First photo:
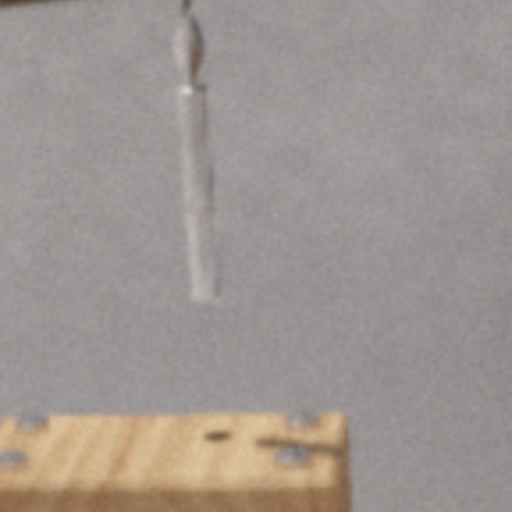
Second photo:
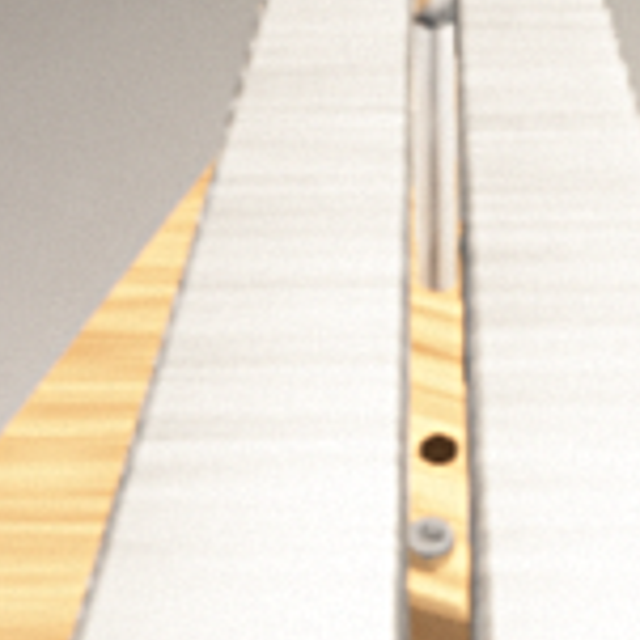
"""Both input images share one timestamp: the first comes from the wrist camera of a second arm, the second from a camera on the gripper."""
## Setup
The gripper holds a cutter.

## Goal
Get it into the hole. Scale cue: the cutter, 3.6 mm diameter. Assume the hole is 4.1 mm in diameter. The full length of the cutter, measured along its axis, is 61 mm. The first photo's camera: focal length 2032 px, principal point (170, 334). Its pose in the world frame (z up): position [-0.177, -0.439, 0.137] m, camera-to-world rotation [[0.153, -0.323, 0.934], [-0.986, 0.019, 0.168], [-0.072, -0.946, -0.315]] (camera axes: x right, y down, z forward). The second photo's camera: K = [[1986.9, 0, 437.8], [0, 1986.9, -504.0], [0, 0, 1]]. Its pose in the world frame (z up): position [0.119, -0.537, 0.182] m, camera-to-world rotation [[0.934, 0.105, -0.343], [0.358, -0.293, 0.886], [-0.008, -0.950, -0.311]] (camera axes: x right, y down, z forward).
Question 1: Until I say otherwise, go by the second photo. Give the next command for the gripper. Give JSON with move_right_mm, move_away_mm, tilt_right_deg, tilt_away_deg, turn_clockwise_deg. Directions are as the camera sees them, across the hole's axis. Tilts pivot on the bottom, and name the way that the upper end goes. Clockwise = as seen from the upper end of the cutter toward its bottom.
{"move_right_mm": 0.0, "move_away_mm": -0.2, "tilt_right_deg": 0, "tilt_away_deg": 0, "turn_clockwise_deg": 0}
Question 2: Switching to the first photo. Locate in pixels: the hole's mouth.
(218, 436)
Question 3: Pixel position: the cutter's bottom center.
(207, 299)
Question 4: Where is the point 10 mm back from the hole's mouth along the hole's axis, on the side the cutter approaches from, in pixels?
(213, 363)
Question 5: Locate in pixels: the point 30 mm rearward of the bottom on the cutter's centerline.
(190, 65)
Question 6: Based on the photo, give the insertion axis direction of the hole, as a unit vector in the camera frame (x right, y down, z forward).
[0.07, 0.95, 0.32]
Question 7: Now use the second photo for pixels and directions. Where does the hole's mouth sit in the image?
(438, 449)
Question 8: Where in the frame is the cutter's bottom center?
(437, 281)
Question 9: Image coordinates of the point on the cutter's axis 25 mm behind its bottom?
(434, 39)
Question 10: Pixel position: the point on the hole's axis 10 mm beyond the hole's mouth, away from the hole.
(438, 361)
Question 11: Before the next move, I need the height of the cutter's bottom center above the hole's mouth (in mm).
19 mm
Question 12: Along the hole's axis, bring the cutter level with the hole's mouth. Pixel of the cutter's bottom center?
(438, 447)
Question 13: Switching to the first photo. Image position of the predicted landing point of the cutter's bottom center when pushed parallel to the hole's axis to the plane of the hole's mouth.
(216, 436)
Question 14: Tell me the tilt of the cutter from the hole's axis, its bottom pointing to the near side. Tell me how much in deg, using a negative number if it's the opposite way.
0
